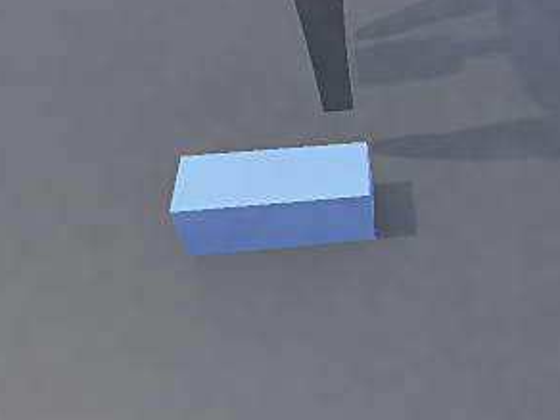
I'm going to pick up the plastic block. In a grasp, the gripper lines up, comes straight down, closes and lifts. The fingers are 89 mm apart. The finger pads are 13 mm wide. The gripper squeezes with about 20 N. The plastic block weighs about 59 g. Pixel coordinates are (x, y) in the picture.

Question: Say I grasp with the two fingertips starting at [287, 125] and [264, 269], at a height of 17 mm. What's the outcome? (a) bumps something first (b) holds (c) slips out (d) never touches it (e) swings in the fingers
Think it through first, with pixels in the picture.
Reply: Way in: clear.
The fingers overlap it by 8 mm from their tips.
Width at the pads: 34 mm
Once gripped, the pads press on it head-on.
Weight: about 59 g
Center of mass: [279, 198], 1 mm horizontally from the middle of where it's gripped
The pads can hold that.
Answer: b
